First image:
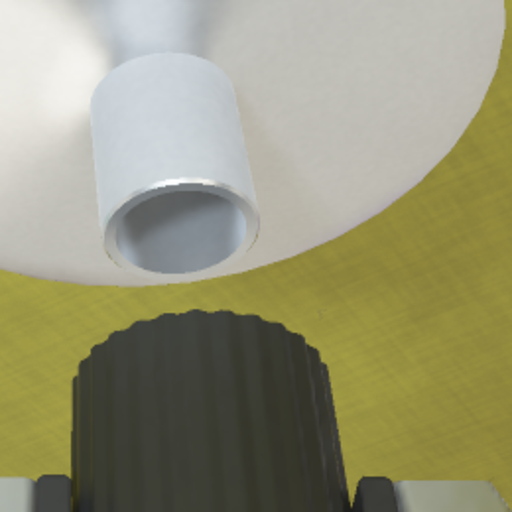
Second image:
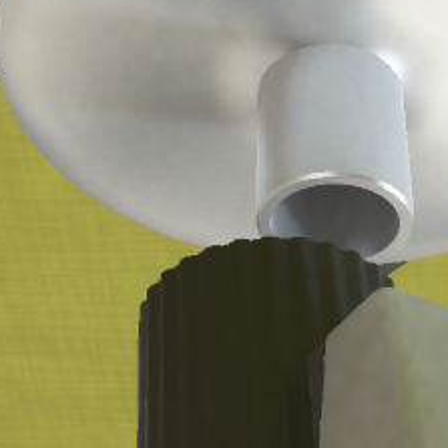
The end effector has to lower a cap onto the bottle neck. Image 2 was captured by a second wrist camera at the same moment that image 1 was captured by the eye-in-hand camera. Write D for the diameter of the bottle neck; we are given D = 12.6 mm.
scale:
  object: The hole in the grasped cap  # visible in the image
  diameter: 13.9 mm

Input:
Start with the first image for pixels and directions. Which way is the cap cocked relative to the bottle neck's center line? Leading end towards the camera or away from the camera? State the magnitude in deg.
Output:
3 degrees away
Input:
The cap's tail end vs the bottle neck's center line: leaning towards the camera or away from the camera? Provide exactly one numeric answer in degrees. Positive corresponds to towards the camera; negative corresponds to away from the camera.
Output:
3
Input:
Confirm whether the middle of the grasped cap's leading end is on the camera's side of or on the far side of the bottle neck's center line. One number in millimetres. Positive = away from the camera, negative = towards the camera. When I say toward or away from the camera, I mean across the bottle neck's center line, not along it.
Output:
5.6
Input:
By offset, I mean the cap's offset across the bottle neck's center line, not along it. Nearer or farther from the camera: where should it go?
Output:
nearer
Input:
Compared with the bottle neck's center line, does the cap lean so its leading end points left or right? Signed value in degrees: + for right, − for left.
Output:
3
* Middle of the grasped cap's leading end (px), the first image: (200, 390)
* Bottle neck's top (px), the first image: (180, 233)
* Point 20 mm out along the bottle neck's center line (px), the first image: (215, 470)
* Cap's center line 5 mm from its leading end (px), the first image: (204, 449)
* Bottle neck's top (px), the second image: (334, 224)
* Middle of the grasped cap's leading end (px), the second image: (270, 319)
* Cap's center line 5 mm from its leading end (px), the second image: (274, 379)
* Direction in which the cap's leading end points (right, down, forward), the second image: [0.00, -0.62, 0.78]
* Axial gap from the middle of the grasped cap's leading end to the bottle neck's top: 10.4 mm
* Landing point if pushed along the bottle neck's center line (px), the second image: (270, 204)
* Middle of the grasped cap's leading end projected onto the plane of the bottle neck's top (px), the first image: (184, 277)
